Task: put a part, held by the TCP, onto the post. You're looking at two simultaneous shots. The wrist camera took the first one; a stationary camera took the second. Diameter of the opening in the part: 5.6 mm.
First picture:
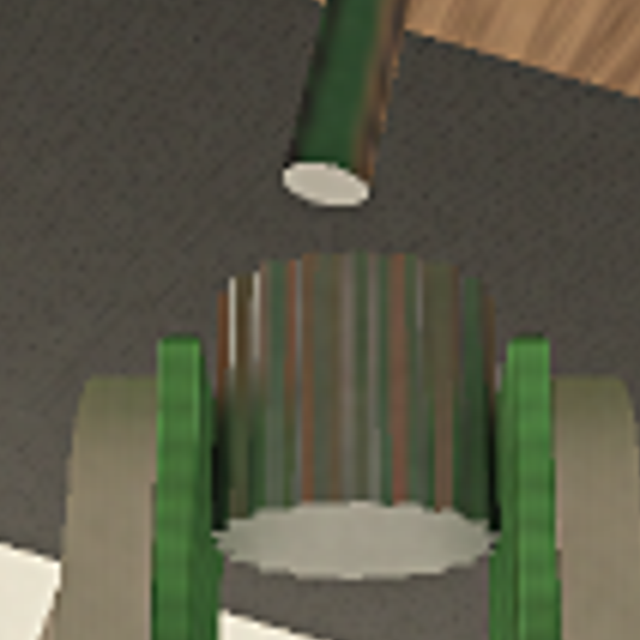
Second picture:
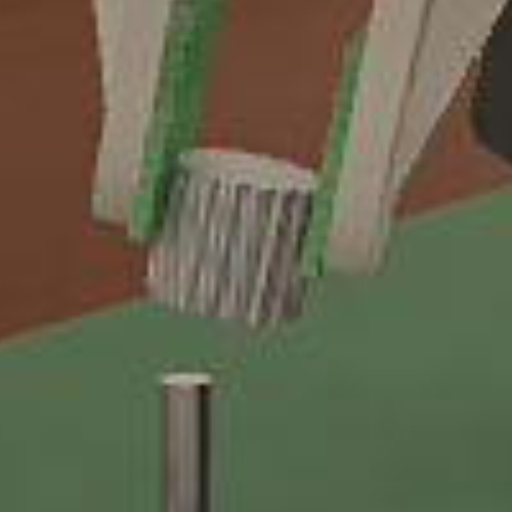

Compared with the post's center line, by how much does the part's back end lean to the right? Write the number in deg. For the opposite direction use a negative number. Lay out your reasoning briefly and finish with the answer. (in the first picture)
Leading end at (355, 307)
10 mm back along its center line: (355, 475)
If it were straight, that would be at (319, 471)
The difference has a component of 35.7 px to the right
At about 18.17 px/mm, that's 35.7 / 18.17 = 2.0 mm
Its back end leans asin(2.0 / 10) = 12° that way, so its leading end points to the left
Answer: 12

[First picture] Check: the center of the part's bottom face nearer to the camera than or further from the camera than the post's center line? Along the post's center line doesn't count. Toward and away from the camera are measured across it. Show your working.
The first picture: leading end at (355, 307), post at (325, 184)
The second picture: leading end at (222, 300), post at (185, 379)
Let g be the gap along the axis, d the offset away from the first picture's camera, and s the offset to the right in the first picture
s ≈ 3.3 mm
In the first picture it looks 6.4 mm out along the axis: 0.9 g + 0.44 d - 0.01 s = 6.4
In the second picture it looks 7.9 mm out along the axis: 0.98 g - 0.21 d - 0.06 s = 7.9
Solving: g = 7.9 mm, d = -1.6 mm
Answer: nearer

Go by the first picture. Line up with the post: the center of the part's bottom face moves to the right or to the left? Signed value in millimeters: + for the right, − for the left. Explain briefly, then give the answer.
Leading end at (355, 307), post at (325, 184)
Gap along the axis ≈ 8.0 mm
Pushed straight on, it lands at (382, 184)
Its miss has a component of 55.5 px to the right
Scale that way ≈ 16.95 px/mm
Offset = 55.5 / 16.95 = 3.3 mm
Answer: -3.3
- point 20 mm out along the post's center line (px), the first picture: (252, 501)
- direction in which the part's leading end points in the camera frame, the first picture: [0.00, -0.94, 0.35]
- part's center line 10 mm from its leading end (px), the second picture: (242, 206)
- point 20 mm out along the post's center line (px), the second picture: (187, 185)
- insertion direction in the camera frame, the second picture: [-0.03, 0.99, 0.11]
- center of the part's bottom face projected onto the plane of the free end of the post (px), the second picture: (221, 377)

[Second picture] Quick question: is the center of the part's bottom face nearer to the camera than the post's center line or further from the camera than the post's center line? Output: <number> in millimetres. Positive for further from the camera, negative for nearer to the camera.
0.7

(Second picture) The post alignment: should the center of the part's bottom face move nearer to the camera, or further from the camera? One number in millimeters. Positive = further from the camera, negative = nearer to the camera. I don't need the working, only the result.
-0.7
